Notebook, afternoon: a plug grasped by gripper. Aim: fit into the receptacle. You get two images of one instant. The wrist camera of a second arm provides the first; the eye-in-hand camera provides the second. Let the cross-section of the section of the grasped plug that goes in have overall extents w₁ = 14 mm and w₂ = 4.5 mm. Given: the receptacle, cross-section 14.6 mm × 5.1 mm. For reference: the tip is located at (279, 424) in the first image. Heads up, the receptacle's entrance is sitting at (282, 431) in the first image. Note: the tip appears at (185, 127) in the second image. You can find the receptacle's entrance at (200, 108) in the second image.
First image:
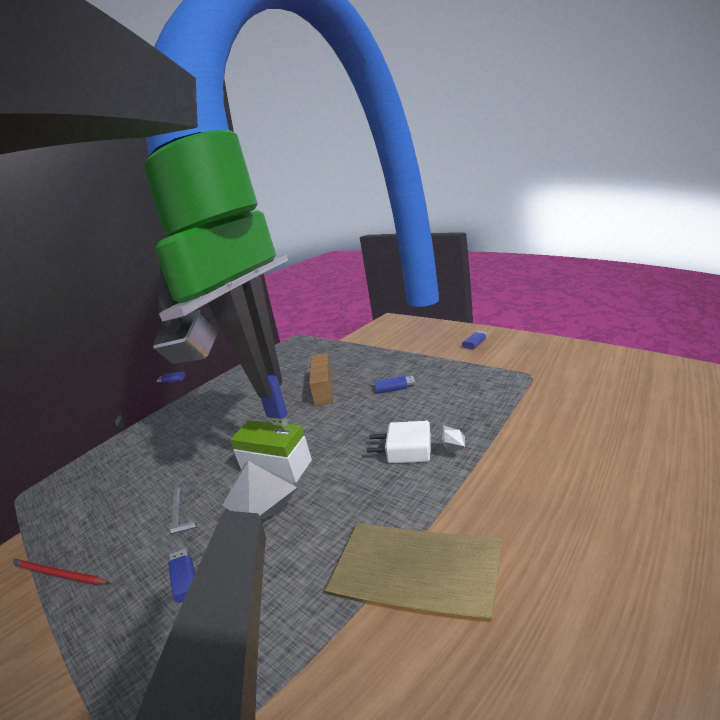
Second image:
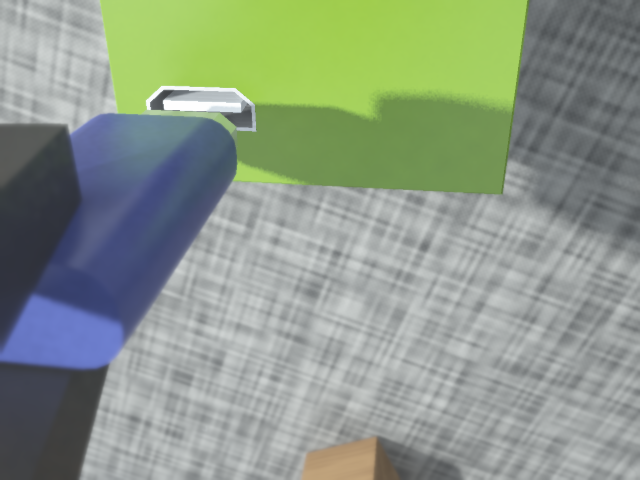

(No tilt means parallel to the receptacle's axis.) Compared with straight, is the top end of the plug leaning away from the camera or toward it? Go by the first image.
Toward

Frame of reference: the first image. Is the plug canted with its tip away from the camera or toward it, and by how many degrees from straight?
Tip away from the camera, 2°

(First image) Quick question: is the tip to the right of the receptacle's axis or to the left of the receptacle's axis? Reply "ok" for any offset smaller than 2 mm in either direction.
ok

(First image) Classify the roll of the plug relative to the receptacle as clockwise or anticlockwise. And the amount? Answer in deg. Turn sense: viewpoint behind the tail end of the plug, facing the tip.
0 degrees

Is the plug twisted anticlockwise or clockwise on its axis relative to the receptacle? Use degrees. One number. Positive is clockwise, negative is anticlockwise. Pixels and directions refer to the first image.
0

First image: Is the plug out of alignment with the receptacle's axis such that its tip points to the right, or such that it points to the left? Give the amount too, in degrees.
0 degrees
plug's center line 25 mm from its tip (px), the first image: (271, 398)
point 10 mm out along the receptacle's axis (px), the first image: (279, 421)
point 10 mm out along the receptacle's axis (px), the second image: (178, 133)
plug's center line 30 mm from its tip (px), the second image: (83, 231)
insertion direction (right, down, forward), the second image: [0.13, -0.49, 0.86]
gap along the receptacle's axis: 7.6 mm
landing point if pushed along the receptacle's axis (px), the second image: (201, 108)
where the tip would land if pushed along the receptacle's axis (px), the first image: (282, 431)
